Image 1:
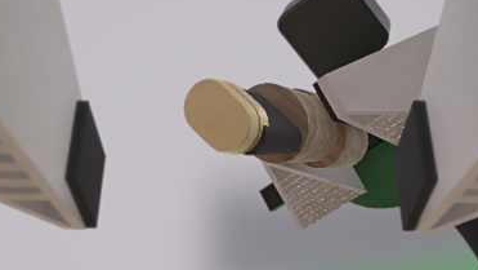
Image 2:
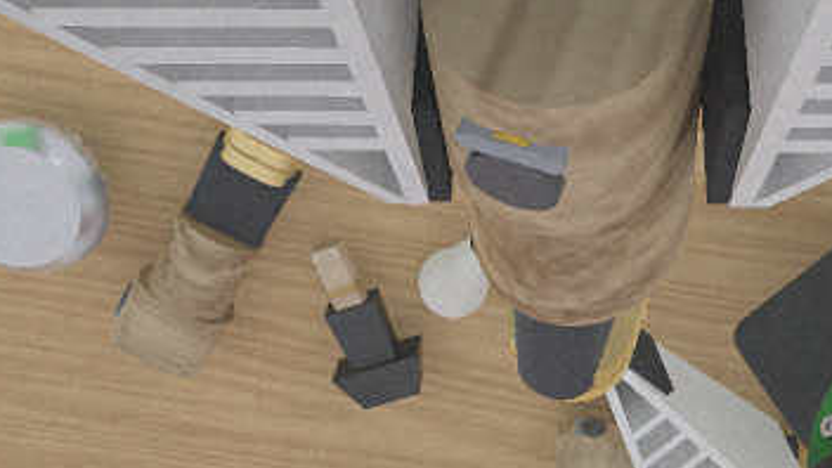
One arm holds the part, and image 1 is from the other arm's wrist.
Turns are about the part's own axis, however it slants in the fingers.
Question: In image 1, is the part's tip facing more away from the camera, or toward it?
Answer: Toward

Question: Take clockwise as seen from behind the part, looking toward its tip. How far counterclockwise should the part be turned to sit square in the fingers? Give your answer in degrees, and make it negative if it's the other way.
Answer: 18.9

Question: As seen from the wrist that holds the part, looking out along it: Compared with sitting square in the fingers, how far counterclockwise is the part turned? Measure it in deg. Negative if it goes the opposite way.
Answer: -18.9

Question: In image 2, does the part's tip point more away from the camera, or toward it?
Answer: Away
